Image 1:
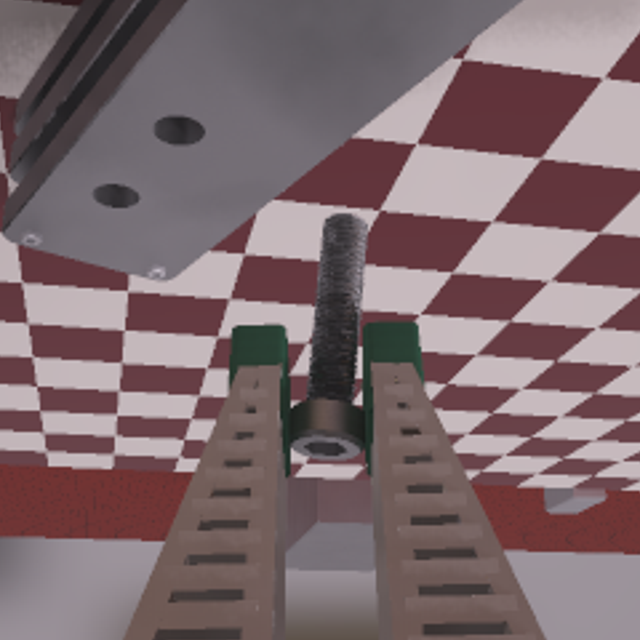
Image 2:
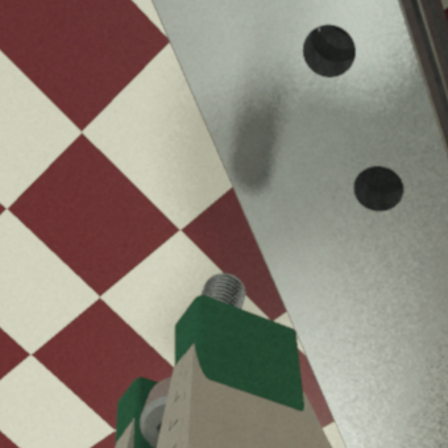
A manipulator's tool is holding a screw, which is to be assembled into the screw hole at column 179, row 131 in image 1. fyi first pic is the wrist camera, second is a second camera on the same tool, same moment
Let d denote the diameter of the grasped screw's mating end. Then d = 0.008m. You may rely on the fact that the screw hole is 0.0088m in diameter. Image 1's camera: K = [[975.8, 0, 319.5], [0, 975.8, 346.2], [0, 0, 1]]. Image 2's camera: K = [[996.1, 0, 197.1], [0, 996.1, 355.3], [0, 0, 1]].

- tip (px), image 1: (345, 224)
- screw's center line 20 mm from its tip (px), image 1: (336, 325)
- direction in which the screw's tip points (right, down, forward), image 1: [0.09, -0.90, 0.43]
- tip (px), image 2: (224, 290)
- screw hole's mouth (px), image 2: (378, 189)
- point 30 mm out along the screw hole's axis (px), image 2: (348, 278)
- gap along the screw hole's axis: 1.19 cm
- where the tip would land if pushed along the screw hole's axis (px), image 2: (241, 257)
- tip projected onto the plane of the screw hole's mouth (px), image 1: (344, 166)
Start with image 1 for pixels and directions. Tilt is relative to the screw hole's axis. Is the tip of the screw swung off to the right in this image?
Yes.
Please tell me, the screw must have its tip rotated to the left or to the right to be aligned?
To the left.
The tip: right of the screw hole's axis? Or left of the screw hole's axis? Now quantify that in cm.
2.88 cm right
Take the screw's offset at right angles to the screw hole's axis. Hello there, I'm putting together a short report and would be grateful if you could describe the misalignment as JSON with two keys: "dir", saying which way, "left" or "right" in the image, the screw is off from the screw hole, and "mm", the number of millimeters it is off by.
{"dir": "right", "mm": 28.8}
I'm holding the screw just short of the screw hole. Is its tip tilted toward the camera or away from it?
Away from the camera.
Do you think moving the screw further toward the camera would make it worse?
No
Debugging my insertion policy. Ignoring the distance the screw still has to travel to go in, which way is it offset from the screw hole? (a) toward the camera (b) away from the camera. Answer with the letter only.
b
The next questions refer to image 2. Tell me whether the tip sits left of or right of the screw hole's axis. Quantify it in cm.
1.80 cm left
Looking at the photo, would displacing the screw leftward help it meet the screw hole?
No
